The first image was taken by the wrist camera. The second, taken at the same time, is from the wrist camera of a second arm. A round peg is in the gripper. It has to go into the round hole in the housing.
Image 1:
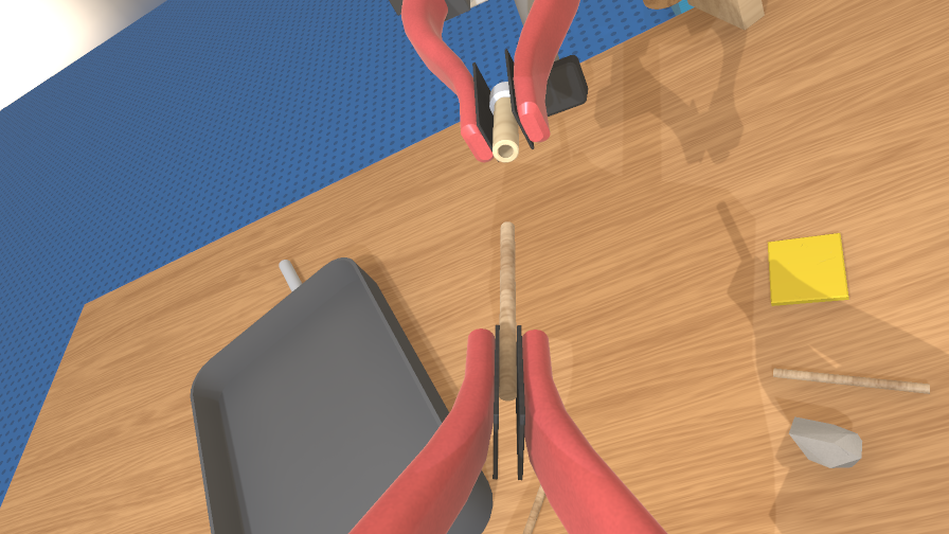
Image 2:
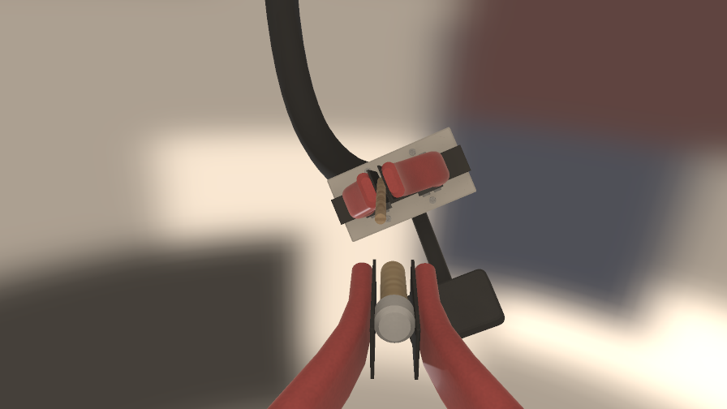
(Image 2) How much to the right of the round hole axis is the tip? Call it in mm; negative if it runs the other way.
-4
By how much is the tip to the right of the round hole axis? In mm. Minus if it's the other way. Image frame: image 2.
-4
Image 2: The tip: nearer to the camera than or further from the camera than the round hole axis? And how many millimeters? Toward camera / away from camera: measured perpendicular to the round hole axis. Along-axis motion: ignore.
Nearer, 12 mm
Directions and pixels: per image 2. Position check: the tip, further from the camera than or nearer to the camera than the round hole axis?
Nearer
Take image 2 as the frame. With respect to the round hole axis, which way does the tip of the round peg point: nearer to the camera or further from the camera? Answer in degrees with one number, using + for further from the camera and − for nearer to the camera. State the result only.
+0.4
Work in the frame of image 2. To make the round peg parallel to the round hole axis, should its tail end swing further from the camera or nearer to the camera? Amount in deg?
Further, 0.4°
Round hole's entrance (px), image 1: [505, 152]
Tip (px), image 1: [507, 227]
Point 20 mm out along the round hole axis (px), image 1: [505, 190]
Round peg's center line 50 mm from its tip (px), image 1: [507, 359]
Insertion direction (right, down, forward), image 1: [0.04, -0.67, 0.74]
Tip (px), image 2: [380, 219]
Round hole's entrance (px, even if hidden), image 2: [392, 271]
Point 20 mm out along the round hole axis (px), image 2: [392, 250]
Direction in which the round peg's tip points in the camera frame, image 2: [-0.04, 0.27, -0.96]
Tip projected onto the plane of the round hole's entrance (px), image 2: [379, 237]
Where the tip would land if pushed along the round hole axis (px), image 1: [507, 186]
